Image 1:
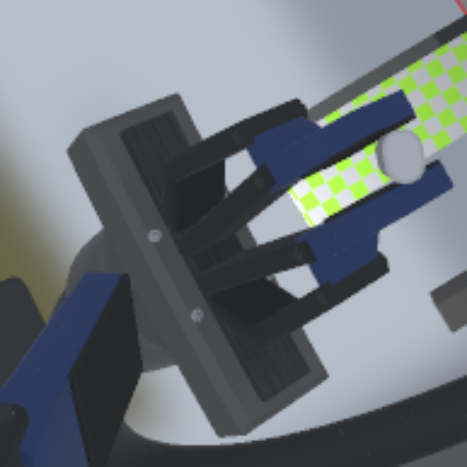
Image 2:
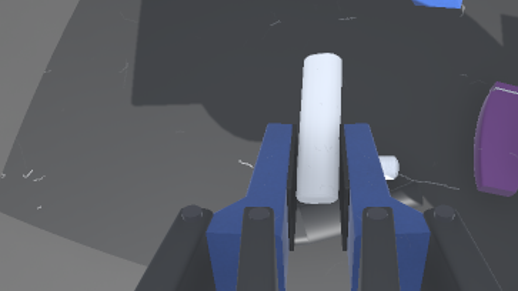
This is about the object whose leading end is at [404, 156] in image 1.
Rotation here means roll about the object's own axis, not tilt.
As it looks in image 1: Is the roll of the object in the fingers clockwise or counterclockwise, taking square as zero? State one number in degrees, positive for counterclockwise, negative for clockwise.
-17

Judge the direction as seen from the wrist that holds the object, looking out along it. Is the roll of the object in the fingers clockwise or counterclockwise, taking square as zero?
Counterclockwise

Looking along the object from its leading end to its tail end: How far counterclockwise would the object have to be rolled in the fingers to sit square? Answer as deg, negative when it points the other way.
17
